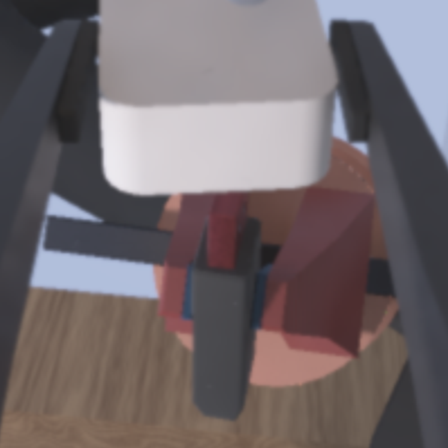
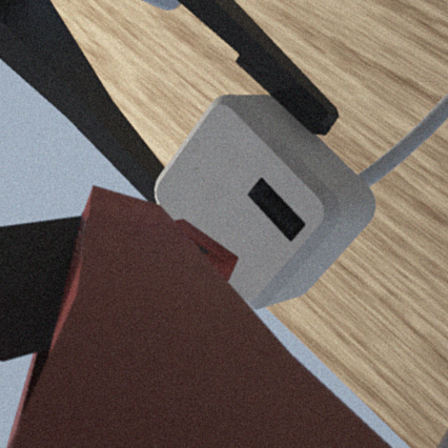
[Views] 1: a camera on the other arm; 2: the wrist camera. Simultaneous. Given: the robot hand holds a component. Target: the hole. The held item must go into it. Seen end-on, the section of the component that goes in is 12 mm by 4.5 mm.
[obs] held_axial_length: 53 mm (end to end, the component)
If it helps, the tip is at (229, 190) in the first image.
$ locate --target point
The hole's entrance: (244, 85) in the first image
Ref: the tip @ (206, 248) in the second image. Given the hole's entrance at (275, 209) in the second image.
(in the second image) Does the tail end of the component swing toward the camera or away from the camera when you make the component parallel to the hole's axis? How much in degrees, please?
0°
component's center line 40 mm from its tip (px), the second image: (19, 286)
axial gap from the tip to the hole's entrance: 0.0250 m
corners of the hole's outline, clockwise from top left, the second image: (261, 176), (306, 224), (290, 242), (246, 194)
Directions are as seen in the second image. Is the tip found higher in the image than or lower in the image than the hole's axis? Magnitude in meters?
lower, 0.0045 m
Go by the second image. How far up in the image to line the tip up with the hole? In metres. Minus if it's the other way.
0.0045
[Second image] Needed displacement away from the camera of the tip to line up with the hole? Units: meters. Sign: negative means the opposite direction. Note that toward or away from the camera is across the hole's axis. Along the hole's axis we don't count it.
0.0014
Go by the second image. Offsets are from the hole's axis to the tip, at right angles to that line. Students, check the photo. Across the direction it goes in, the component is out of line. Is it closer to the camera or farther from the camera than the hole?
Closer
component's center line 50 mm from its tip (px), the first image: (224, 386)
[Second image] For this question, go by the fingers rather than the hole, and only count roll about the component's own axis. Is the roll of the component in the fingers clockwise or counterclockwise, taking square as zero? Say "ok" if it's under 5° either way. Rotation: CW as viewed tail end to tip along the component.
ok
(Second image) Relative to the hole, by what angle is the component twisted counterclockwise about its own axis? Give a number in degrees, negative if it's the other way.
15
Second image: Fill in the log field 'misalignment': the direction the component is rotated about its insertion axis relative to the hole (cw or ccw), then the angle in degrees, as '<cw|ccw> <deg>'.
ccw 15
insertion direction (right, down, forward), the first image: [0.01, -0.82, -0.57]
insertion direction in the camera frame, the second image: [0.70, -0.02, 0.71]
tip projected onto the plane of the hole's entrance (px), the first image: (232, 68)
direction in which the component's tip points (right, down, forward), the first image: [0.01, -0.82, -0.57]
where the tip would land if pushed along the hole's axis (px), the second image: (288, 232)
